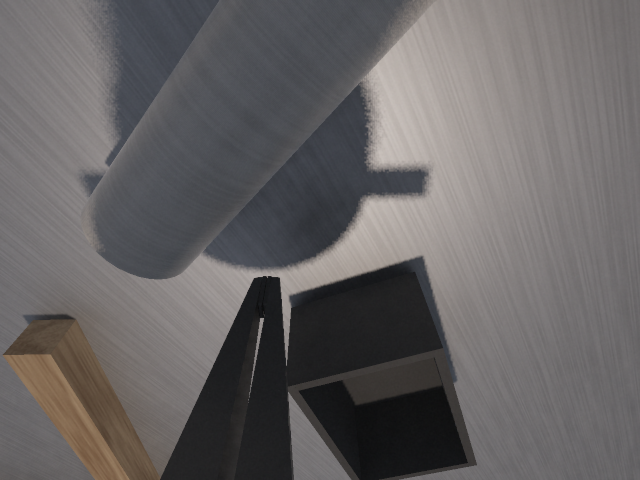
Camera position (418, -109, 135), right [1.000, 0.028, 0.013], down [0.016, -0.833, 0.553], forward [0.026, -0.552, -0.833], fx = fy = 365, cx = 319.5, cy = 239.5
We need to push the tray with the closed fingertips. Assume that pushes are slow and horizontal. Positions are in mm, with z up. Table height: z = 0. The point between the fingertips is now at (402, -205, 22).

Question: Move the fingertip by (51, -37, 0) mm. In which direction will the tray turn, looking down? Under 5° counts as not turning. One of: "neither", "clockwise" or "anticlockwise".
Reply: clockwise

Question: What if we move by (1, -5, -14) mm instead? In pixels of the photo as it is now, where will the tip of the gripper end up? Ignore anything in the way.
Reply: (273, 270)

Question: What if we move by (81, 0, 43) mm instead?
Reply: (519, 377)

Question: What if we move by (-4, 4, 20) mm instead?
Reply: (248, 311)
